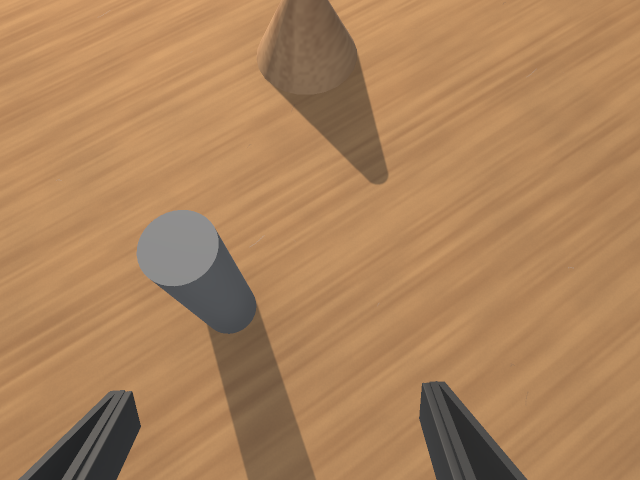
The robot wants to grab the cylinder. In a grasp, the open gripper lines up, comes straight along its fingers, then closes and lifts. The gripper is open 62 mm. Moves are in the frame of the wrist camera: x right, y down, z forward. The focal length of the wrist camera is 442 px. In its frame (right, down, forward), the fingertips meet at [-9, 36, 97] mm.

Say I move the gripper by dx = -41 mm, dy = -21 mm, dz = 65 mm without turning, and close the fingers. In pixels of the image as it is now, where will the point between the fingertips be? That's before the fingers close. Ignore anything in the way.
[184, 282]

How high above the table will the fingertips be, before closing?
60 mm

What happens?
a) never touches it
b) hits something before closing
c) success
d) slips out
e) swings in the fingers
c

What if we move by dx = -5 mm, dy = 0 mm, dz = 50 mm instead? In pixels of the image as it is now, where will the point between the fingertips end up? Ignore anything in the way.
[276, 348]

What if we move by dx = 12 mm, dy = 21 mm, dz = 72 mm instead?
[327, 388]

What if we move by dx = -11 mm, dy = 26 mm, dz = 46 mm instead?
[258, 431]
